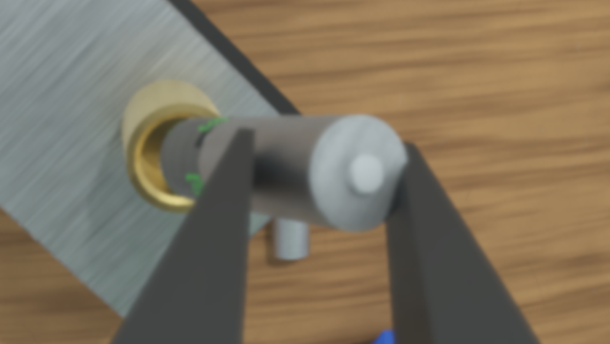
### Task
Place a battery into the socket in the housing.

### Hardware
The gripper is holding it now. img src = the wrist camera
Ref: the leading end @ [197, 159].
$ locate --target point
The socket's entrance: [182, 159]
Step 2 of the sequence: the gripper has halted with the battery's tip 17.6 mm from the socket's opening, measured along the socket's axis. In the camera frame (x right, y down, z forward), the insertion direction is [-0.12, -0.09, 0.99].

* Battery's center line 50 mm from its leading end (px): [362, 173]
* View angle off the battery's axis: 23°
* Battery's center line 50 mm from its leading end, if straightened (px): [244, 259]
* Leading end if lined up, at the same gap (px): [191, 182]
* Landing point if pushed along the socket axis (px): [187, 137]
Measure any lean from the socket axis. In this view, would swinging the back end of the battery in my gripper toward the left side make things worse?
No
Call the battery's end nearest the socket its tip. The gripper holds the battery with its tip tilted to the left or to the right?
The tip is tilted to the left.
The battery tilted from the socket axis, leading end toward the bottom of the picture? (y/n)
Yes
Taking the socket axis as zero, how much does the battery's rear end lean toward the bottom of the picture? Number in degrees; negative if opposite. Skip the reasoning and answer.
-10
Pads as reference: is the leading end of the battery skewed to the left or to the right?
Left
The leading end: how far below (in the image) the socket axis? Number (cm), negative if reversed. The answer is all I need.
-0.42
